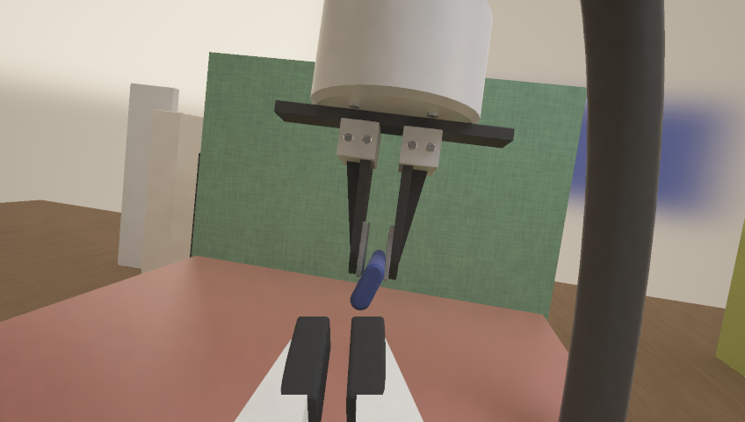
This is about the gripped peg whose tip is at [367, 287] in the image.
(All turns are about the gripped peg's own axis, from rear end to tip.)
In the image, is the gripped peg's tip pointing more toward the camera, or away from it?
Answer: Toward
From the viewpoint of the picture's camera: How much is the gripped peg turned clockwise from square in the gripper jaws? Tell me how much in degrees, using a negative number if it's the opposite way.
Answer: +20
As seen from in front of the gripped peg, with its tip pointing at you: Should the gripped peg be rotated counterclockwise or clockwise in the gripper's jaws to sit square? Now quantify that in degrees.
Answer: 20 deg counterclockwise
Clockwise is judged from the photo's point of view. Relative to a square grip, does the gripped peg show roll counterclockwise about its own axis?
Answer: No
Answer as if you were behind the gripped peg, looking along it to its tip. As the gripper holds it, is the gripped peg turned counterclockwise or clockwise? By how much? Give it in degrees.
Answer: 20 deg counterclockwise
